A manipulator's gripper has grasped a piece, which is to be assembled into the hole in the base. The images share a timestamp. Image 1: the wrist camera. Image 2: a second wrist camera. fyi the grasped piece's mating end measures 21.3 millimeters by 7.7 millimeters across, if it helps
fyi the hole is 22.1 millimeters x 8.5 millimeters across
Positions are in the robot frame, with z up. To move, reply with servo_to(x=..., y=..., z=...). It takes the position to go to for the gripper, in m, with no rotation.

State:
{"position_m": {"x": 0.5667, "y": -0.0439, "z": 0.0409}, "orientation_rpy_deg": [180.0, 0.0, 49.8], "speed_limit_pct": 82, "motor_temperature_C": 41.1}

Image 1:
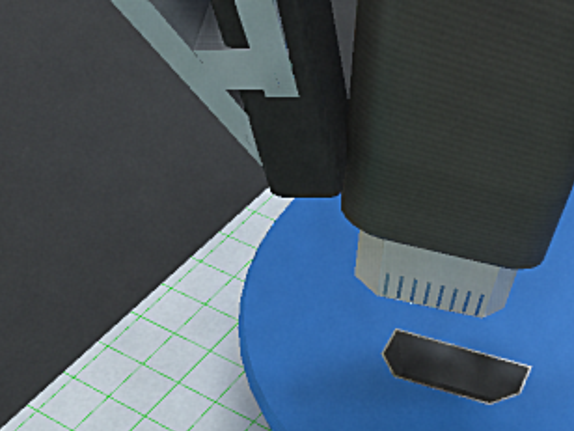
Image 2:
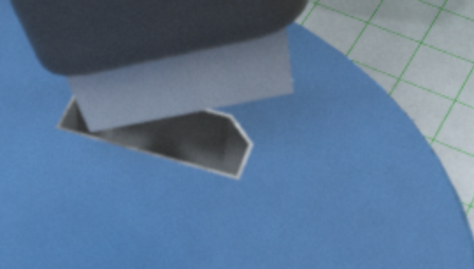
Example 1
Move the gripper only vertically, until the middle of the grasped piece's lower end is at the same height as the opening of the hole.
servo_to(x=0.5667, y=-0.0439, z=0.0303)
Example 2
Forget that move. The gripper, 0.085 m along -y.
servo_to(x=0.5667, y=-0.1289, z=0.0409)
